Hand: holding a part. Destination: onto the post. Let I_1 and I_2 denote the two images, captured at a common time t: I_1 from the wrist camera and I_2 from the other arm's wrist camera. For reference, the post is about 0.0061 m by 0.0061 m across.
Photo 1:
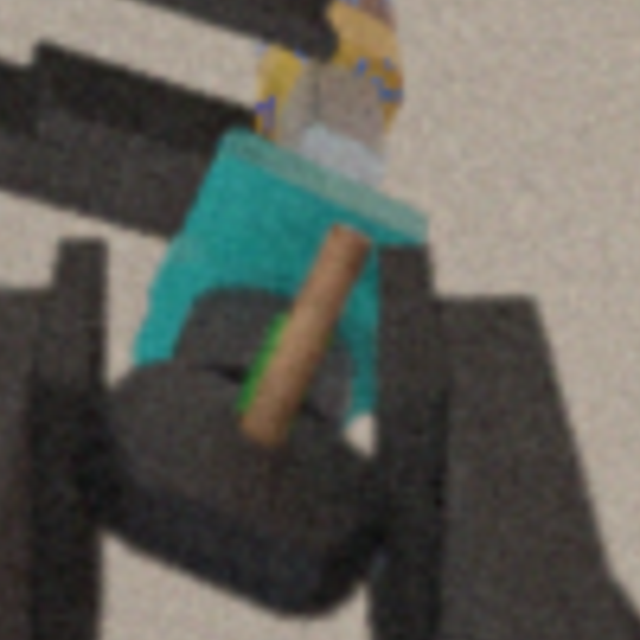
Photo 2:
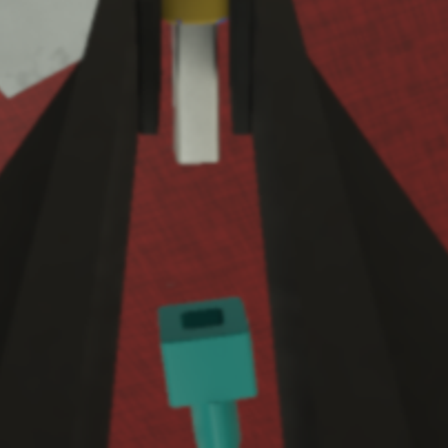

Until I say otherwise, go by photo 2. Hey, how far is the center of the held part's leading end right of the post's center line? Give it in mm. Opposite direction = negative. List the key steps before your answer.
Leading end at x=202, y=318, post at x=196, y=154
Gap along the axis ≈ 25.7 mm
Pushed straight on, it lands at x=200, y=162
Its miss has a component of 3.1 px right
Scale that way ≈ 7.05 px/mm
Offset = 3.1 / 7.05 = 0.4 mm
So: 0.4
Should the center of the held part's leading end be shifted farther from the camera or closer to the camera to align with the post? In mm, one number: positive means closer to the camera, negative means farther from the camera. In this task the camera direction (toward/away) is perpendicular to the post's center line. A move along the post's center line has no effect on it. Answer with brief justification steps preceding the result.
Photo 2: leading end at x=202, y=318, post at x=196, y=154
Photo 1: leading end at x=287, y=269, post at x=332, y=179
Let g be the gap along the axis, d the offset away from photo 2's camera, and s the offset to the right in photo 2
s ≈ 0.4 mm
In photo 2 it looks 25.1 mm out along the axis: 0.93 g - 0.37 d = 25.1
In photo 1 it looks -2.8 mm across the axis (right is positive): 0.93 d + 0.38 s = -2.8
Solving: g = 25.7 mm, d = -3.2 mm
So: -3.2
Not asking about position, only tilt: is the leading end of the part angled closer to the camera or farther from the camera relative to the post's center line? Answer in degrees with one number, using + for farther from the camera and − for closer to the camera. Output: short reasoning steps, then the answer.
Leading end at x=202, y=318
20 mm back along its center line: x=216, y=428
If it were straight, that would be at x=203, y=423
The difference has a component of 5.4 px closer to the camera
At about 3.62 px/mm, that's 5.4 / 3.62 = 1.5 mm
Its back end leans asin(1.5 / 20) = 4° that way, so its leading end points farther from the camera
So: 4
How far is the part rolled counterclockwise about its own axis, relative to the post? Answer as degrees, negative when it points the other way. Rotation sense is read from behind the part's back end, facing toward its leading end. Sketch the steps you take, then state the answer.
Across its leading end, its midline runs from x=158, y=323 to x=245, y=312
Matched to the post, that would run from x=158, y=324 to x=245, y=312
So it's rolled about 2° counterclockwise
So: 2
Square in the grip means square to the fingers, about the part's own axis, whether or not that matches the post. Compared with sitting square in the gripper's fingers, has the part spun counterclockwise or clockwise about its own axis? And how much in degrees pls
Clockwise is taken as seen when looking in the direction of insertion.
Clockwise, 23°
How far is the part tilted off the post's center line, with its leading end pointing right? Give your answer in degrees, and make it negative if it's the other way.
-6
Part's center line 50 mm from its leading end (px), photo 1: x=240, y=469
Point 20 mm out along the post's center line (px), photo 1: x=334, y=266
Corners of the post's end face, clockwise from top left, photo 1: x=310, y=120, x=393, y=159, x=353, y=238, x=270, y=200
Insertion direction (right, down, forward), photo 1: [0.04, -0.20, 0.98]
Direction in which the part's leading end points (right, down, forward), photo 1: [0.08, -0.08, 0.99]
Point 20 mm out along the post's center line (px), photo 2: x=198, y=275
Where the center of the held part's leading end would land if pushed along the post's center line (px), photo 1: x=289, y=157
